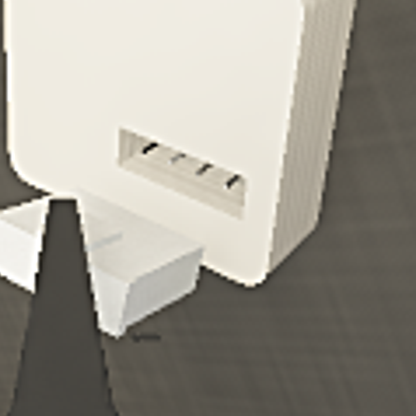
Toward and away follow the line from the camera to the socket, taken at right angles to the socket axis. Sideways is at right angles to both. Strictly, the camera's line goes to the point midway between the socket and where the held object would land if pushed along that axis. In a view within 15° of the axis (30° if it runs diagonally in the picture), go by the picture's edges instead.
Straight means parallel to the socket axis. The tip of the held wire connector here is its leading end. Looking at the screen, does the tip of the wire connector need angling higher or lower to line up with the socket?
Higher

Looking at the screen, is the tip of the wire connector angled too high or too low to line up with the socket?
Too low

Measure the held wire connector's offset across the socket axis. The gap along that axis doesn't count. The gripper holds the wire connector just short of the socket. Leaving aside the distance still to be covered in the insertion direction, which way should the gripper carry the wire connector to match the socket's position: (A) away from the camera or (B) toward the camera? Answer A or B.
B

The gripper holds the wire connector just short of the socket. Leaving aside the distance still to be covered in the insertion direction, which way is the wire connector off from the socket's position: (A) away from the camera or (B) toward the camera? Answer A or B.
A

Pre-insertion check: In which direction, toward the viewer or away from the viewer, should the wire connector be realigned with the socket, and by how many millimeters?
Toward the viewer, 4.2 mm

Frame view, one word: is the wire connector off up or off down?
down

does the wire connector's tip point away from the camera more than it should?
yes
